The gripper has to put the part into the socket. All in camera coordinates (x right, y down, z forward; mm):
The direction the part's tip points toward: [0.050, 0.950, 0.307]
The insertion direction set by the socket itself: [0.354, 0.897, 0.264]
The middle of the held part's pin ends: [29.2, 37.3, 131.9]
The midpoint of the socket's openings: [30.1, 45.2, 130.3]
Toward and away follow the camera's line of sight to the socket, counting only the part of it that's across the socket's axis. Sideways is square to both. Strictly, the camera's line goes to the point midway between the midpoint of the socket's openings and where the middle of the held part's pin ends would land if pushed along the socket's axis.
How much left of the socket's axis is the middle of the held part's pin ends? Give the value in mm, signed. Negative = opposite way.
-1.6
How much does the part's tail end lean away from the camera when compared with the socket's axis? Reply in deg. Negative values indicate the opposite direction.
-1
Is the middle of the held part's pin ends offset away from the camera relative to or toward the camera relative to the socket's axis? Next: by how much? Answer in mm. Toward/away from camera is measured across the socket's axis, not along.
Away, 3.8 mm
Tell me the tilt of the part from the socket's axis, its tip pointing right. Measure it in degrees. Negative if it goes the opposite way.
-18
